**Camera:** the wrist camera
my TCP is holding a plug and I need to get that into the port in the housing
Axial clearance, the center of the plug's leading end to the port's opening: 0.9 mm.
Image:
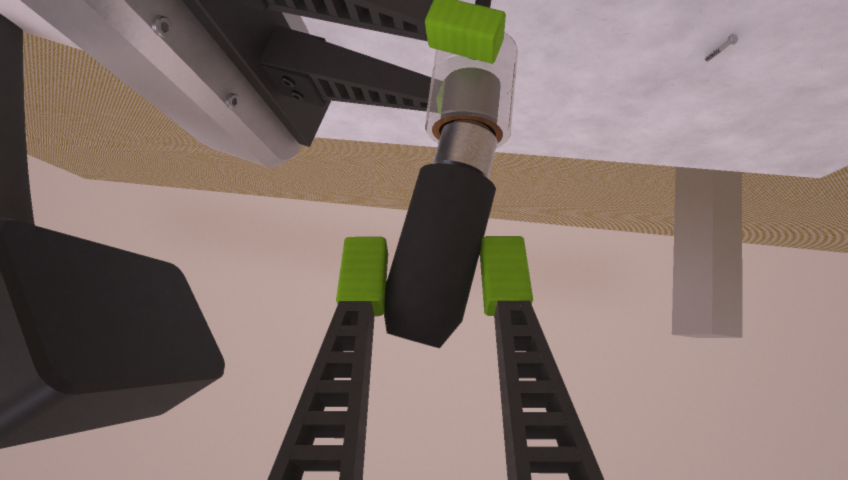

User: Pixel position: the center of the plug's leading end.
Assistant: (471, 130)
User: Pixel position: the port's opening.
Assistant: (467, 133)
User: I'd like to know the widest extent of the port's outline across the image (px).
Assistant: 57 px
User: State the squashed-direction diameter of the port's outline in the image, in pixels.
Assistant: 27 px
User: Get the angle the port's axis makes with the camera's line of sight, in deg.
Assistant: 63°
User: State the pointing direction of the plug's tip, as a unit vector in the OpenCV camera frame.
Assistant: [0.27, -0.94, 0.21]
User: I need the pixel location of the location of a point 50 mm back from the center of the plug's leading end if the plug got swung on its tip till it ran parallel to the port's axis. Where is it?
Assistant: (448, 334)
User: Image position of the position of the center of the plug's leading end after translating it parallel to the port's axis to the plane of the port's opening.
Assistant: (471, 127)
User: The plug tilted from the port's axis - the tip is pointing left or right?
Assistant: right
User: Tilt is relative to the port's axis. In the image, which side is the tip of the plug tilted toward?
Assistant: Right
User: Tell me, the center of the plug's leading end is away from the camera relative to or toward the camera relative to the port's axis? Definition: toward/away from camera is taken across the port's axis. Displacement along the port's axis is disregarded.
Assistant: toward
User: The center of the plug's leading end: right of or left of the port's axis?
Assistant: right
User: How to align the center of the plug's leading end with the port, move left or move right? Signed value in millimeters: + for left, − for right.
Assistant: 1.0
